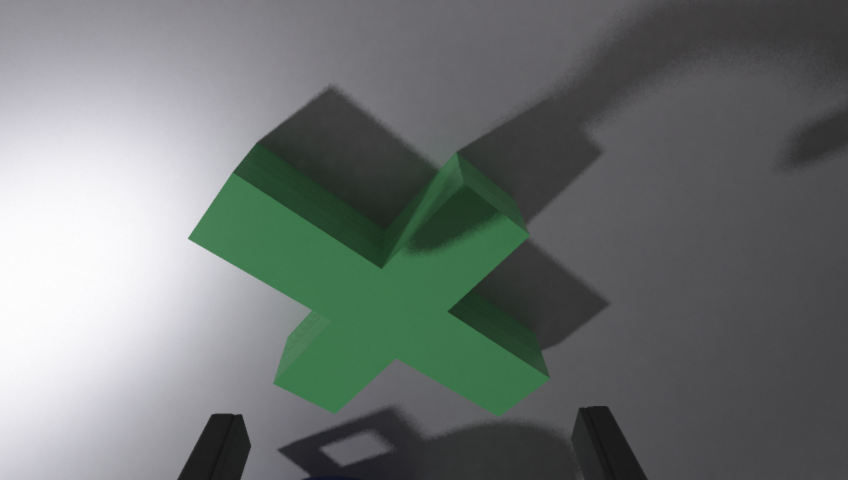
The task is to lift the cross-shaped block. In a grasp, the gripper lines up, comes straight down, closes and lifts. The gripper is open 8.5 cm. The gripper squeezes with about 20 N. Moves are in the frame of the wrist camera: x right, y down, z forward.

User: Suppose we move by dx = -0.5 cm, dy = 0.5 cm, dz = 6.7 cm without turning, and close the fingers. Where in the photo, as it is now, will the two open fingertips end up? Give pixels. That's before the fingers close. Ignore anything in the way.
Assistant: (298, 373) and (509, 370)

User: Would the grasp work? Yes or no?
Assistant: No
